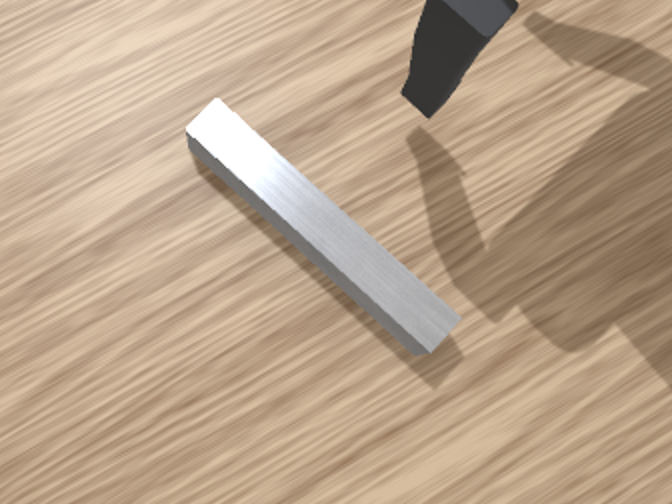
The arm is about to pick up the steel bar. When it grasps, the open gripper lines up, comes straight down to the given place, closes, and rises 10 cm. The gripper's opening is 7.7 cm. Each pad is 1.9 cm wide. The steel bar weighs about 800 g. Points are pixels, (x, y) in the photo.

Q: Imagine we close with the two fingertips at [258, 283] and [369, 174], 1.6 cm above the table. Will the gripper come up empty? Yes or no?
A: No
